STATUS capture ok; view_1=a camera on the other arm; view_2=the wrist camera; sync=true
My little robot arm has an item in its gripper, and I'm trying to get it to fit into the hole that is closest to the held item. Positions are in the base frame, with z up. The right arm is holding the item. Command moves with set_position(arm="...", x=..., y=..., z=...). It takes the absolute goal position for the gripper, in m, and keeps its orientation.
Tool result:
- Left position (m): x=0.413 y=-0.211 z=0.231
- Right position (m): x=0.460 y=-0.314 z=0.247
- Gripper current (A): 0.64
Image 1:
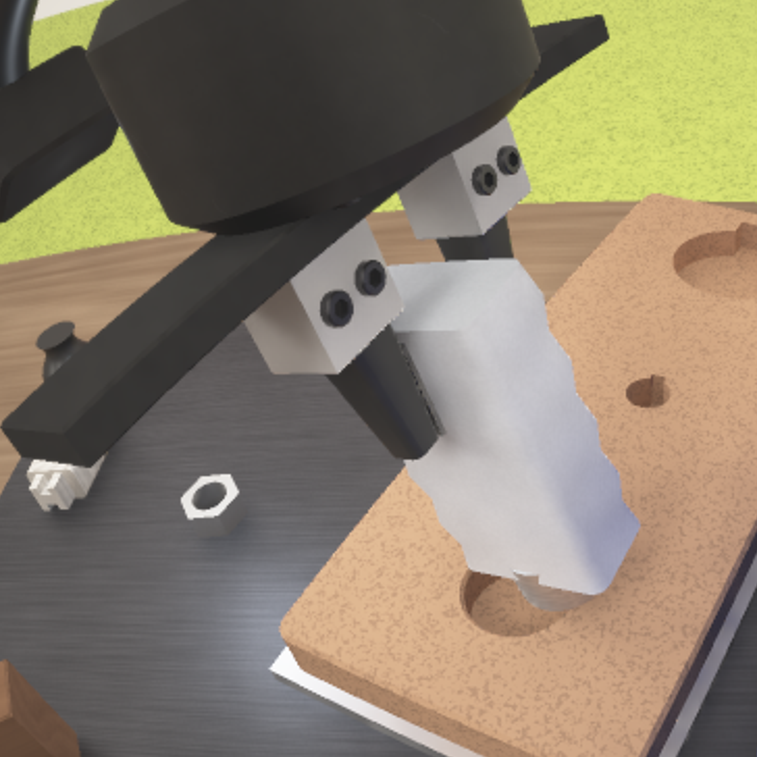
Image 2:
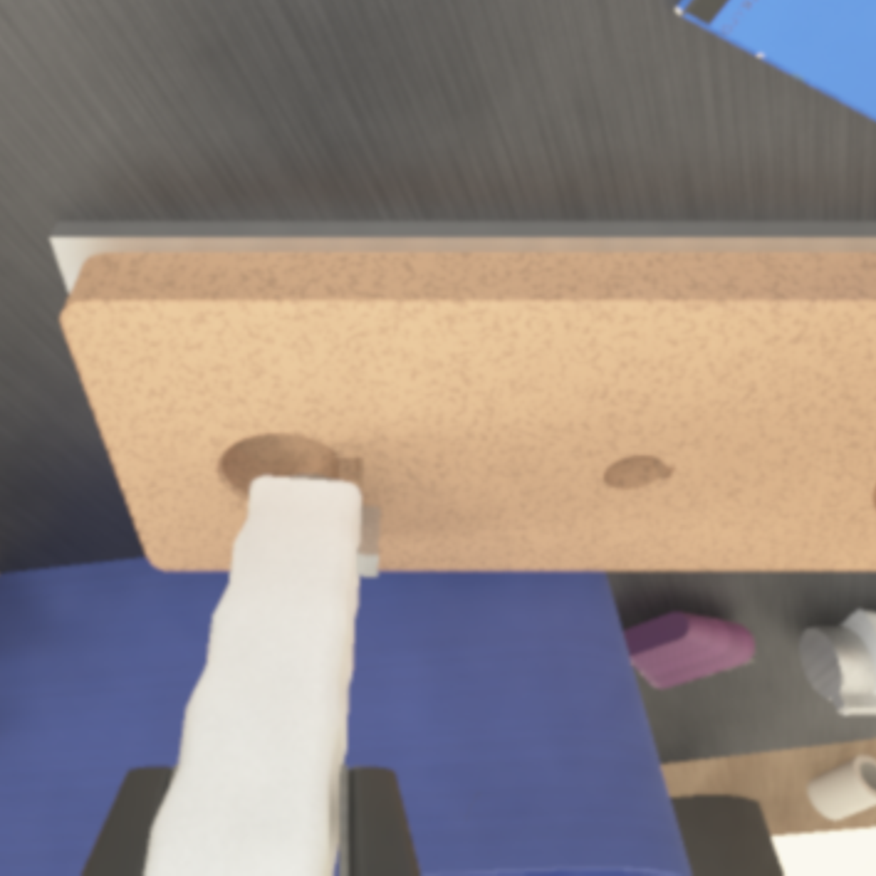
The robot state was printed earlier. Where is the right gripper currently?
x=0.460 y=-0.314 z=0.247

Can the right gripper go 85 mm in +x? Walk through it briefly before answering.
Now at x=0.460 y=-0.314 z=0.247
Move by x=0.085 y=0.000 z=0.000
x: 0.460 + 0.085 = 0.545
y: -0.314 + 0.000 = -0.314
z: 0.247 + 0.000 = 0.247
So: set_position(arm="right", x=0.545, y=-0.314, z=0.247)

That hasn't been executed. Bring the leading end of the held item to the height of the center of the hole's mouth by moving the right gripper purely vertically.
set_position(arm="right", x=0.460, y=-0.314, z=0.244)
